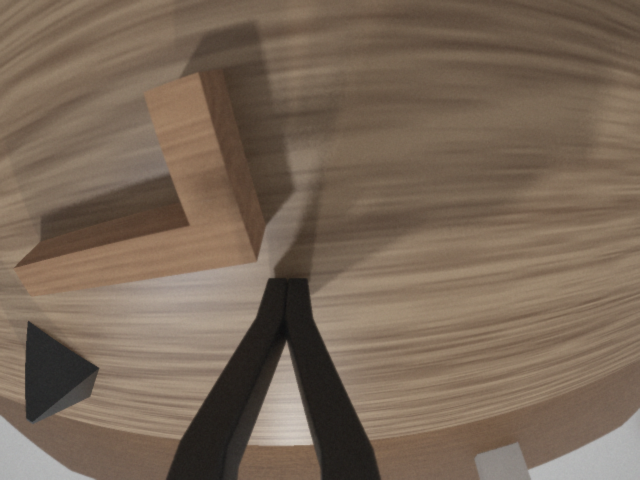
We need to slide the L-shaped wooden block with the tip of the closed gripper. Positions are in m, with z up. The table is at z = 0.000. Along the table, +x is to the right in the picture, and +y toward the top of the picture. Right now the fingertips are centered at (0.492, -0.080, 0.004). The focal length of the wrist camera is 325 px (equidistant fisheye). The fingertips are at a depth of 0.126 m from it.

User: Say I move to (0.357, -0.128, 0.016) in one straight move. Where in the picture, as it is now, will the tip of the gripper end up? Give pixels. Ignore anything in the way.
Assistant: (67, 359)

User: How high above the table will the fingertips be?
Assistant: 0.016 m

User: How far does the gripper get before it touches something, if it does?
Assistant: All the way
